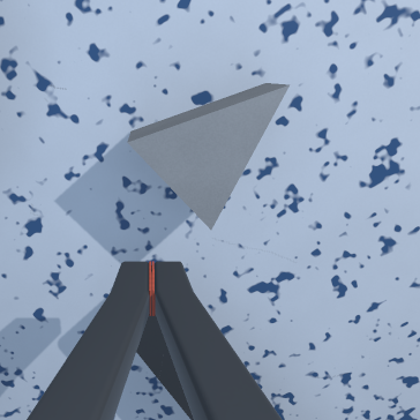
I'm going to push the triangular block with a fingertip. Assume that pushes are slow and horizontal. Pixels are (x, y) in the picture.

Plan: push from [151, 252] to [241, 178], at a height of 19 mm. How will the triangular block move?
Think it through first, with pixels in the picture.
In the picture, it goes mostly right.
The center of mass is at [203, 148].
The push's line passes below the center of mass.
Pushing right, below the center of mass, turns it counterclockwise.
Answer: It slides, and turns counterclockwise by about 50° (seen from above).
